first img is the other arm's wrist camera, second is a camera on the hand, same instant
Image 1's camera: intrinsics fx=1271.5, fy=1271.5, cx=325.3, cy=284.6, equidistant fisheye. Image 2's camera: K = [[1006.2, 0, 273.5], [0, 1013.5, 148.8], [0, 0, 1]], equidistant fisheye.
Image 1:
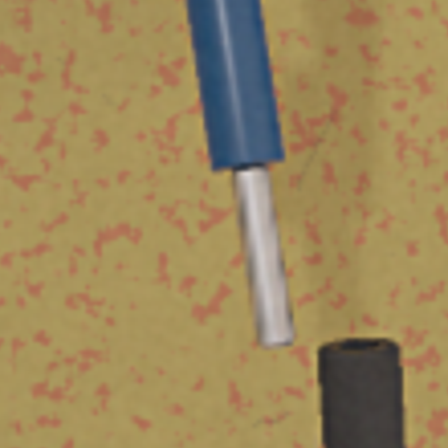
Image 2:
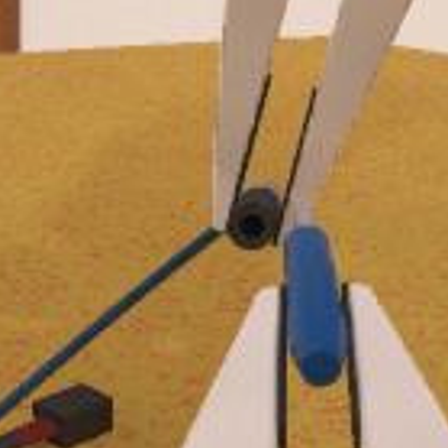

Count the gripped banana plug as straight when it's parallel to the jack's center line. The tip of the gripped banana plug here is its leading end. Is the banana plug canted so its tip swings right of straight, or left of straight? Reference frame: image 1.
Right

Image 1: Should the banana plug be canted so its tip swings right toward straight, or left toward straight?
Left

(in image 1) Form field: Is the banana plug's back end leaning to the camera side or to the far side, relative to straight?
The back end leans 8° to the far side.

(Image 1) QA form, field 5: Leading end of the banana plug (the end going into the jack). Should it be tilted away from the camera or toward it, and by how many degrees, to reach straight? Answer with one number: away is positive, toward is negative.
8°

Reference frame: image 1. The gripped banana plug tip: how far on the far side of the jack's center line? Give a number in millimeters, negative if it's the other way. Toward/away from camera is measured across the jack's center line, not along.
-5

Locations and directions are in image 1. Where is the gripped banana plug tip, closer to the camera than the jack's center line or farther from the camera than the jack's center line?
closer

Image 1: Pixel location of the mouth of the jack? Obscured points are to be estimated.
(358,345)

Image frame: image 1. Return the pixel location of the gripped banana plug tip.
(277,347)

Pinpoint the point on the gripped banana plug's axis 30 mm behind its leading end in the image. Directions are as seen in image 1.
(229,46)

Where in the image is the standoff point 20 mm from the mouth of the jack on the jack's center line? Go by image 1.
(346,149)

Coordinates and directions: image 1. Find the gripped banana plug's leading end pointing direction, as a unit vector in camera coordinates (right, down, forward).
[0.16, 0.99, 0.02]

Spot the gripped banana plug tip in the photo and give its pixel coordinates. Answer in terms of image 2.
(302,211)

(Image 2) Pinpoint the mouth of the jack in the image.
(251,226)

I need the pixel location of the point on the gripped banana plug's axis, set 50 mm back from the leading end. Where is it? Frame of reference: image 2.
(317,335)

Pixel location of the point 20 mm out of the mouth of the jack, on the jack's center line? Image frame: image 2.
(242,248)

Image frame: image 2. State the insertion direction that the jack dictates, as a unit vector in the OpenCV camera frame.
[0.05, -0.09, 0.99]

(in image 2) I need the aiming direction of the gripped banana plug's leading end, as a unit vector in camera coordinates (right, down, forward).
[-0.01, -0.25, 0.97]

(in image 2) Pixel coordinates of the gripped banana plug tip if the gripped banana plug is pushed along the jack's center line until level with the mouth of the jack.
(302,210)

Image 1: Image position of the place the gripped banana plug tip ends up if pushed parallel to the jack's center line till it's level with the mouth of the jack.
(278,361)

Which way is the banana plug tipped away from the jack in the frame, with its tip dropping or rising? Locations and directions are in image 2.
rising

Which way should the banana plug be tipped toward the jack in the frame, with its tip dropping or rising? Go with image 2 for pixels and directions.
dropping

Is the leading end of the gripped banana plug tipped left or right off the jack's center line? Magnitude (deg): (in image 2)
left, 3 degrees
